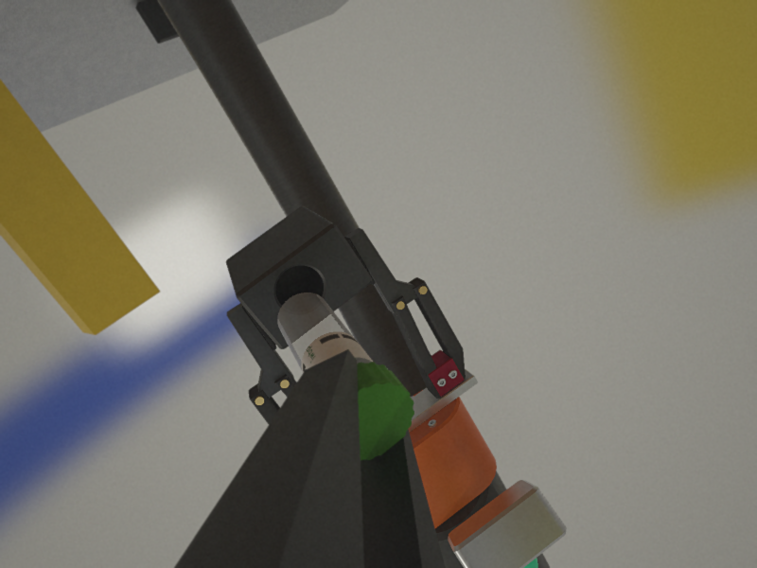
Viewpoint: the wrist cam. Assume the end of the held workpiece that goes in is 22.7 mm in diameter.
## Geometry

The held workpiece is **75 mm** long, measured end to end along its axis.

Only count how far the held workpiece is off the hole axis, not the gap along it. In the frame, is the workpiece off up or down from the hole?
down
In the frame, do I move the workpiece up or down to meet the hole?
up
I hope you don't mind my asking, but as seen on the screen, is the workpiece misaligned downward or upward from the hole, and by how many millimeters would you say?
Downward, 3.2 mm
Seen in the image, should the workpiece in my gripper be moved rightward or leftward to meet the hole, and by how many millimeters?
Rightward, 4.8 mm
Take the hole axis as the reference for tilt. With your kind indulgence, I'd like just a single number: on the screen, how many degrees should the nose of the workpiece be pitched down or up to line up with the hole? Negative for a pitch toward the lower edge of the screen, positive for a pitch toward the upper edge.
-7.0°
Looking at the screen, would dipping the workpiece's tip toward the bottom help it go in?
Yes
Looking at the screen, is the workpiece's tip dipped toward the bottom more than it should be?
No
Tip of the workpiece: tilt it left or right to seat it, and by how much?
Right by 3.8°
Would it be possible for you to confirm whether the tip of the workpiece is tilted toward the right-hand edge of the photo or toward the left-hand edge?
It is tilted toward the left-hand edge.
